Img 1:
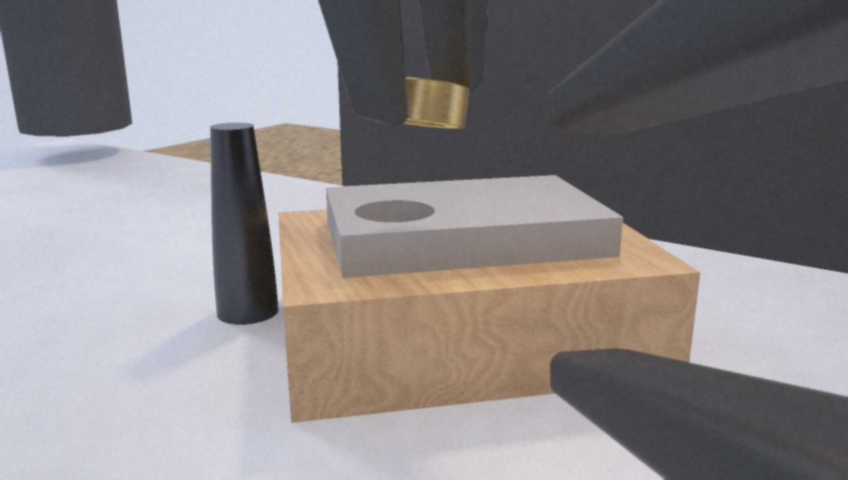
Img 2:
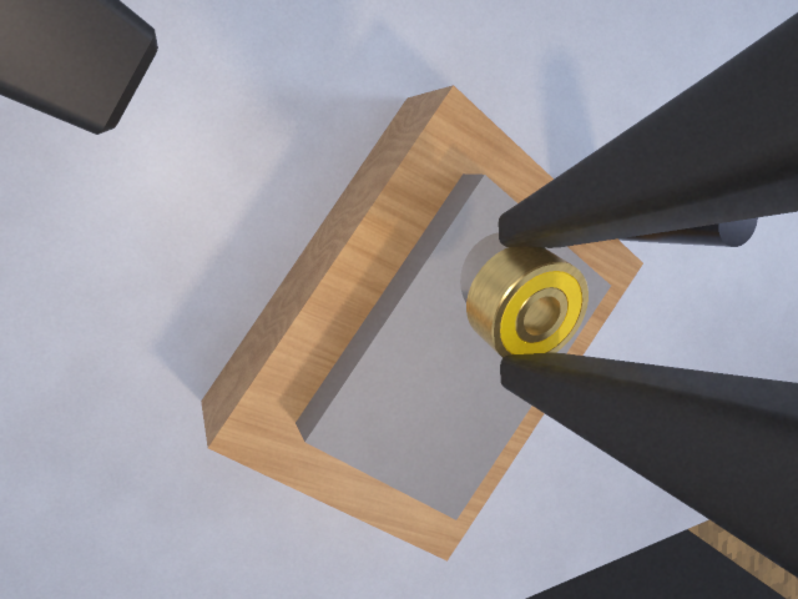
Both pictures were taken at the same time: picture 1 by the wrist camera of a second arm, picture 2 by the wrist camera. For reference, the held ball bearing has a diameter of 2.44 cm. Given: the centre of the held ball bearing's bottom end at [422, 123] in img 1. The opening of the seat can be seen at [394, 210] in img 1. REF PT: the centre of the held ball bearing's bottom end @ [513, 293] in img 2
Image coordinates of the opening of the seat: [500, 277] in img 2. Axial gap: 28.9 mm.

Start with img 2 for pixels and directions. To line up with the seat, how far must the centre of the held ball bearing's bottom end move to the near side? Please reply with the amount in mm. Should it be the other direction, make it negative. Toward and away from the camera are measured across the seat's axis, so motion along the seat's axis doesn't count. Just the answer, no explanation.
-14
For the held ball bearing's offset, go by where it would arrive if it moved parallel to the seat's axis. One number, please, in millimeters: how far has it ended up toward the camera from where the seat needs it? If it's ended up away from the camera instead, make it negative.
+14 mm
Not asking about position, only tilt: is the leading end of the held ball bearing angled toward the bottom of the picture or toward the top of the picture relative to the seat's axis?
Up
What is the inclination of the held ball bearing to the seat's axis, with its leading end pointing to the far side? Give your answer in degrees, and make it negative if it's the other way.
-9
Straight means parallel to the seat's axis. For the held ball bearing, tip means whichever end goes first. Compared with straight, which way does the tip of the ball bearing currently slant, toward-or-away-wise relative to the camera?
Toward the camera
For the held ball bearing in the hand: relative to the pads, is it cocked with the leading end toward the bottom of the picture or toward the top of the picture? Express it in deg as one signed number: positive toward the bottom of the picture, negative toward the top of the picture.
-27
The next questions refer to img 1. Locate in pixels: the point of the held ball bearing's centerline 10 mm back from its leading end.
[426, 87]
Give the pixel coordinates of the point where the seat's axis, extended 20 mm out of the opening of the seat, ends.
[393, 146]
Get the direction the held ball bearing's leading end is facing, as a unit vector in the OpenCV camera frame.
[-0.12, 0.99, 0.09]
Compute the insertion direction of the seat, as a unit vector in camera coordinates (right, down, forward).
[0.00, 0.95, 0.31]
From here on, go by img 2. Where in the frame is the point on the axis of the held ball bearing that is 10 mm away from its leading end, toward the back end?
[540, 314]
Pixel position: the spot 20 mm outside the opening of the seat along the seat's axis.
[542, 291]
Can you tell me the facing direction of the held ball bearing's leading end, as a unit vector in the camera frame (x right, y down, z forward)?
[-0.40, -0.44, 0.80]
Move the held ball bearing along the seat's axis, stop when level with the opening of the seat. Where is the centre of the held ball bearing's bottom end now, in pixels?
[456, 272]
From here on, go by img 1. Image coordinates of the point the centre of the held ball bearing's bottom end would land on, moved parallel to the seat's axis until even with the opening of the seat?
[422, 220]
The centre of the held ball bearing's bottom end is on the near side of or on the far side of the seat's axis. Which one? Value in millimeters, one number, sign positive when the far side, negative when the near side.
-11
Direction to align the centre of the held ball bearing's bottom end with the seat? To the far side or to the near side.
Far side
